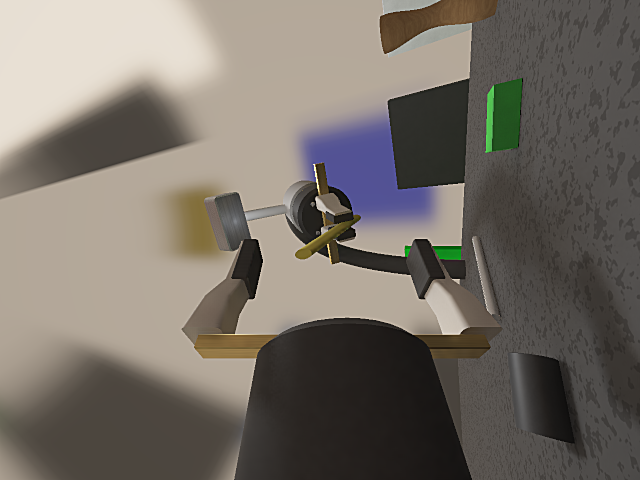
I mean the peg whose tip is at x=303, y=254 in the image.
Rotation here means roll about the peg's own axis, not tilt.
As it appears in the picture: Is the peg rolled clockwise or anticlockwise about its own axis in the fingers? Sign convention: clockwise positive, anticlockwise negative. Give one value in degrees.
-16
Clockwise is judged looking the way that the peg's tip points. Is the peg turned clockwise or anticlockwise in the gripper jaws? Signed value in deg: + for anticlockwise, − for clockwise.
-16
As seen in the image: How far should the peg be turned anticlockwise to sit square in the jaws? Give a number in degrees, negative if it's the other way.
-16
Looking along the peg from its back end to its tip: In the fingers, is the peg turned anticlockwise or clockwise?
clockwise
